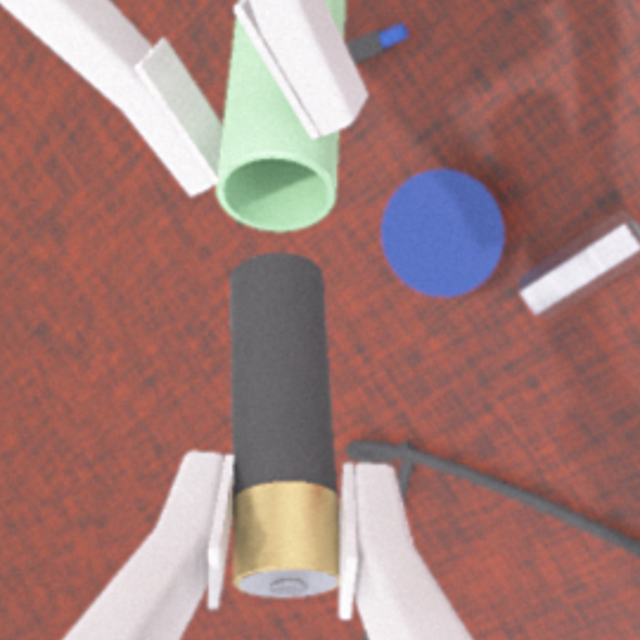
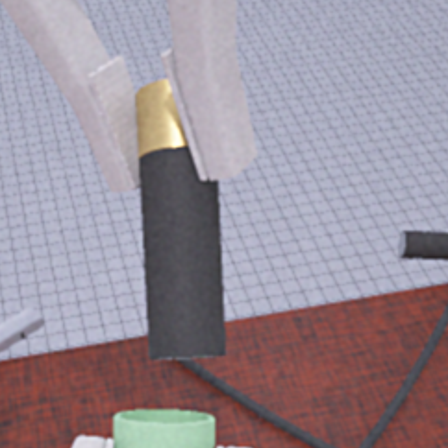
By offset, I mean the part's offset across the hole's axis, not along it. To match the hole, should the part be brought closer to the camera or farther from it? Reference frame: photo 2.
Closer
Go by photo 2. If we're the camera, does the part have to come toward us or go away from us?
toward us
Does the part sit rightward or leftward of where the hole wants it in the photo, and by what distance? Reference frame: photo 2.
Rightward, 6 mm
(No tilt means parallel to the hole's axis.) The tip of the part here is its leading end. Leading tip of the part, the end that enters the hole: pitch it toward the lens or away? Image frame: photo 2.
Away
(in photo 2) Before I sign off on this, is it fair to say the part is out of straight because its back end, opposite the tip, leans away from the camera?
Yes
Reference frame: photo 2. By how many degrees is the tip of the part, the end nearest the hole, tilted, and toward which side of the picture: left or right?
4.3° to the right
